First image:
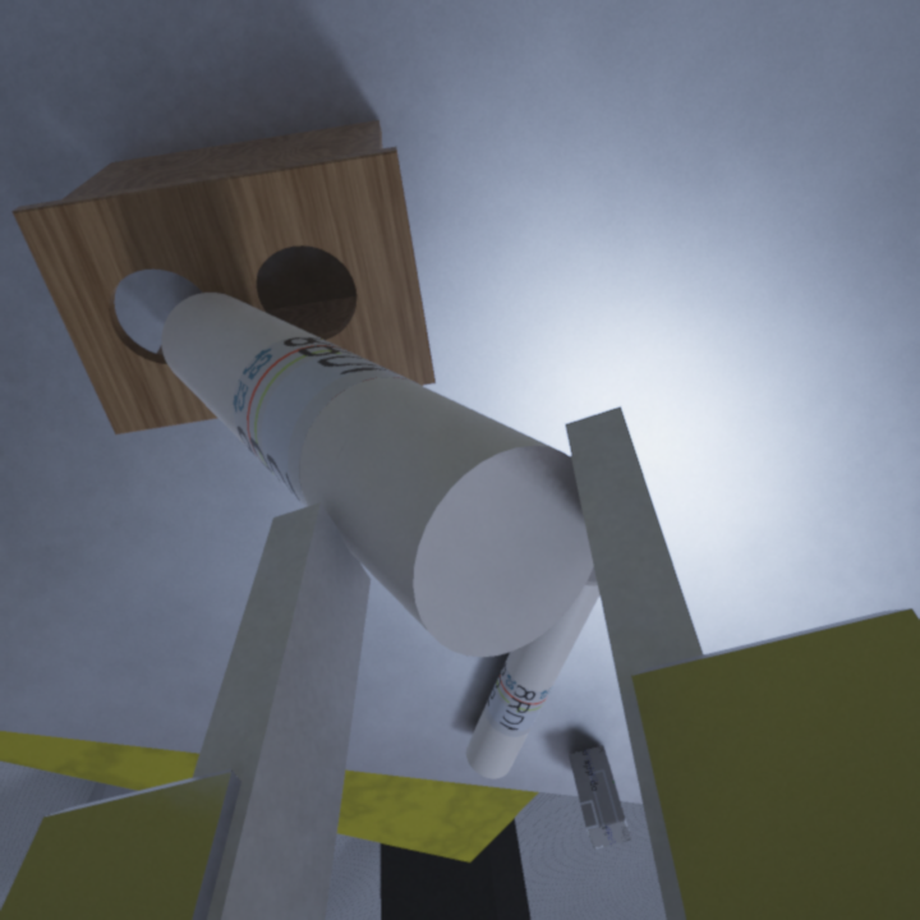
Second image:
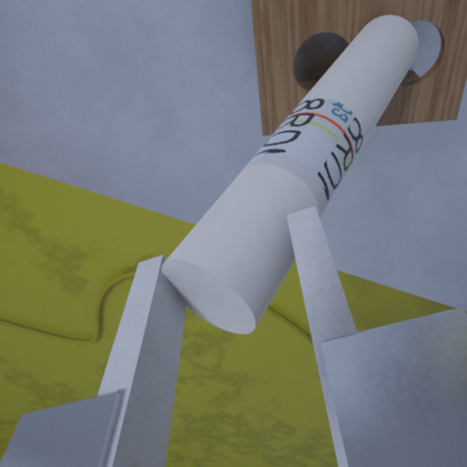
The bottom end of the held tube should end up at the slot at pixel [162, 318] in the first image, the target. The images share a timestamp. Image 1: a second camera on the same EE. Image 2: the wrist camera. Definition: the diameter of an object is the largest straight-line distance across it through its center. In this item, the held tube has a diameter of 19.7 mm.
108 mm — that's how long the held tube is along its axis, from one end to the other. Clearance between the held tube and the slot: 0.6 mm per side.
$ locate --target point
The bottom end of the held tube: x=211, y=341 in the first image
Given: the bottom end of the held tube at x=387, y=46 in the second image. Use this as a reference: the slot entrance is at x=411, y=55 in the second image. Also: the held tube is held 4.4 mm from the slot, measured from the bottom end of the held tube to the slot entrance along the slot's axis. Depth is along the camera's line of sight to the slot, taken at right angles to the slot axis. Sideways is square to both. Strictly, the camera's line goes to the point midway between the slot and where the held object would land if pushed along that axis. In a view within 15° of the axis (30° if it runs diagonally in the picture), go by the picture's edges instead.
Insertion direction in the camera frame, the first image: [-0.09, -0.55, 0.83]
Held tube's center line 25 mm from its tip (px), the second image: x=362, y=81
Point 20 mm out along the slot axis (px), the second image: x=429, y=71
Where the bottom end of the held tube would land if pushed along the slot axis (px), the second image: x=384, y=43
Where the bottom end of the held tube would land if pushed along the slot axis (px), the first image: x=215, y=332
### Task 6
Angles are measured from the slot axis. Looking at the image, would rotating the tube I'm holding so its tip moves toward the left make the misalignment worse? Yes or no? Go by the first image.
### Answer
Yes
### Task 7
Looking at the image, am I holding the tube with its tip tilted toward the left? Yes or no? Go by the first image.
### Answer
Yes
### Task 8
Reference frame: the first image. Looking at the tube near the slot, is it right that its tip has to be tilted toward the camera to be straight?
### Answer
Yes
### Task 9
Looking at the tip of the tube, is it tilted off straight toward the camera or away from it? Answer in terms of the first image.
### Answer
Away
